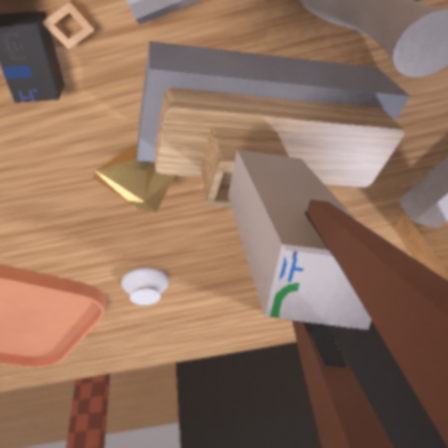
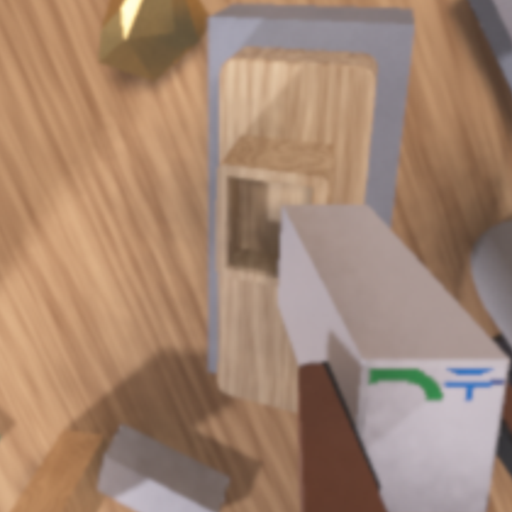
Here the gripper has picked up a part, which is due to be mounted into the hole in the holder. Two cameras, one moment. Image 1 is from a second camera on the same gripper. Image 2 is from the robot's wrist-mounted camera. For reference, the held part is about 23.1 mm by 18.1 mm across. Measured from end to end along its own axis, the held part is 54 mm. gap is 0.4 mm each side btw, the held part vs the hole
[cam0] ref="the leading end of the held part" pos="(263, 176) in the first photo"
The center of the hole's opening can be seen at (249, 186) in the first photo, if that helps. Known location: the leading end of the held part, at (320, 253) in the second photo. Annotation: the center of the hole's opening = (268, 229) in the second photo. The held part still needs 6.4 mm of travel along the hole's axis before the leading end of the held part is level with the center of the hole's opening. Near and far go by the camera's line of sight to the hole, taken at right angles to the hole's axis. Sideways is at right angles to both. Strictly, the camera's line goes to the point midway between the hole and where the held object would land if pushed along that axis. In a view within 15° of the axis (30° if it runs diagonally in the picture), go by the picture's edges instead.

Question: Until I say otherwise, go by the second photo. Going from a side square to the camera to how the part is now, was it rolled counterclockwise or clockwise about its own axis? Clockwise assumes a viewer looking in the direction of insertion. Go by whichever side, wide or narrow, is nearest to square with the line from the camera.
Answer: Clockwise
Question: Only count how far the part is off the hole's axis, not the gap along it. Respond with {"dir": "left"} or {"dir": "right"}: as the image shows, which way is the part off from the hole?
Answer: {"dir": "right"}
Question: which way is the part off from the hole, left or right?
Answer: right
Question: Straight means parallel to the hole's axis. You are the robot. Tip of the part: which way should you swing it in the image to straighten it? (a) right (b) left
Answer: a
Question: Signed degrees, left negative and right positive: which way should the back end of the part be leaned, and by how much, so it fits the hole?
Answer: -18°
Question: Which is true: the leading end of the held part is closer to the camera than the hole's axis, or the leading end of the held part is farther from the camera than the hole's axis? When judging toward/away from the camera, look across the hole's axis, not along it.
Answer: Closer
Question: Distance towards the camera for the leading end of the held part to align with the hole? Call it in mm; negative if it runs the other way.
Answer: -3
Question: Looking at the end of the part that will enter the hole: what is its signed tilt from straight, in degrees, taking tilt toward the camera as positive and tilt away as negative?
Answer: -11°
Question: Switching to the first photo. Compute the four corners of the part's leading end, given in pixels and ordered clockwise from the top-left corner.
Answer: (238, 151), (297, 159), (287, 201), (230, 193)
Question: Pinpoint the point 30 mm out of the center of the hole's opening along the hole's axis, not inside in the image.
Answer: (271, 258)
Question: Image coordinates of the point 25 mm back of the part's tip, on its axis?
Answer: (285, 215)
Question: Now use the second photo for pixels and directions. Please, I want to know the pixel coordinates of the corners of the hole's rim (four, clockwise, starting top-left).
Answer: (229, 178), (312, 189), (306, 280), (228, 266)
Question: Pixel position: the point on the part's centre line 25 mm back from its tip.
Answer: (357, 317)
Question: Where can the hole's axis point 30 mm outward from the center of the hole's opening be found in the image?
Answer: (236, 306)
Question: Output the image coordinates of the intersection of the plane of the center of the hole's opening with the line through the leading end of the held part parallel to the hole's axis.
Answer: (324, 239)
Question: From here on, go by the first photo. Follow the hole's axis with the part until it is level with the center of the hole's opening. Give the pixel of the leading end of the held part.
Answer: (258, 163)
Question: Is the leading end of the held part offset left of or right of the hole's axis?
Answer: Right
